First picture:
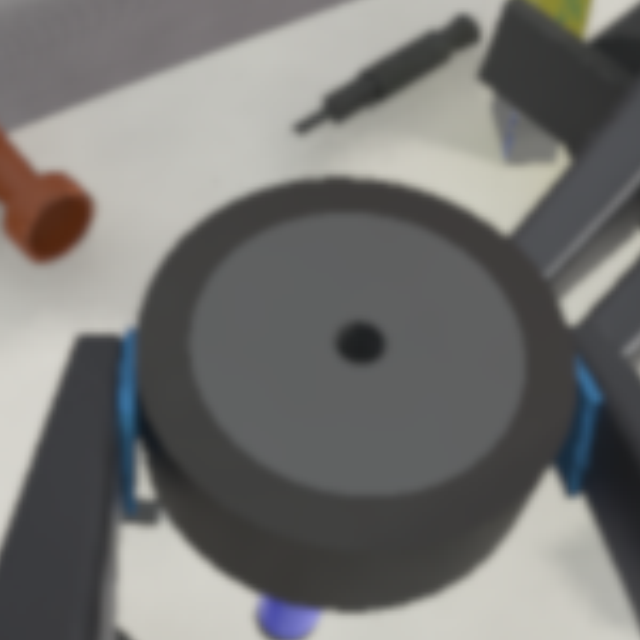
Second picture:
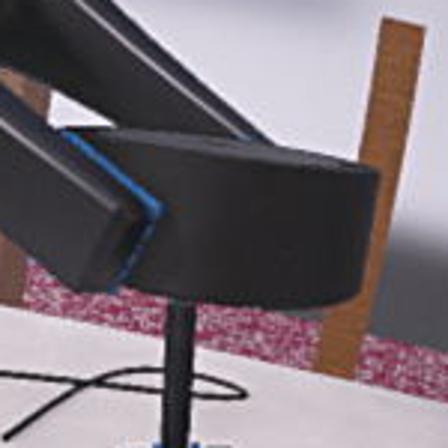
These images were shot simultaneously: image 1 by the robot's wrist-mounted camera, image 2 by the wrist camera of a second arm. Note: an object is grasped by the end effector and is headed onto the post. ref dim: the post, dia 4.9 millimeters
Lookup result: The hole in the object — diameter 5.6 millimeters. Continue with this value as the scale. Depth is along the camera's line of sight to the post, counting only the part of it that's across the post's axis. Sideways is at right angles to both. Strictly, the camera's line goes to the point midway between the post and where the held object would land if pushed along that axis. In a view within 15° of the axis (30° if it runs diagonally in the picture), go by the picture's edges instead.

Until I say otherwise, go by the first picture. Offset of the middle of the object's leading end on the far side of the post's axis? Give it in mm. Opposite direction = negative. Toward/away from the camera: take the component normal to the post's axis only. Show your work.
The first picture: leading end at (340, 427), post at (333, 480)
The second picture: leading end at (204, 263), post at (181, 302)
Let g be the gap along the axis, d the offset away from the first picture's camera, and s the offset to the right in the first picture
s ≈ -1.1 mm
In the first picture it looks 6.1 mm out along the axis: 0.38 g + 0.93 d + 0.01 s = 6.1
In the second picture it looks 6.0 mm out along the axis: 0.98 g - 0.17 d - 0.13 s = 6.0
Solving: g = 6.6 mm, d = 3.9 mm
So: 3.9
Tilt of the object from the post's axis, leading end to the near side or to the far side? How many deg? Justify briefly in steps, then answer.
If it were straight, the object would be seen about 25° from end-on
It's seen about 30° from end-on
Its tail end leans 30 - 25 = 5° to the far side, so its leading end points to the near side
So: Near side, 5°
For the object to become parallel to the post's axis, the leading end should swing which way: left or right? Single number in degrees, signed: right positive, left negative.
-2
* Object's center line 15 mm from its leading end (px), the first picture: (356, 357)
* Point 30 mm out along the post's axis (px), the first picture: (370, 368)
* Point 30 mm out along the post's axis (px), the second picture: (187, 105)
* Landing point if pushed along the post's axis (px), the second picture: (202, 307)
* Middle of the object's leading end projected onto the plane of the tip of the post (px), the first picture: (333, 449)
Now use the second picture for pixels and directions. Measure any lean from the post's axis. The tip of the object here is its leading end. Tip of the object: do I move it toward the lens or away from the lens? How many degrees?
Toward the lens, 3°
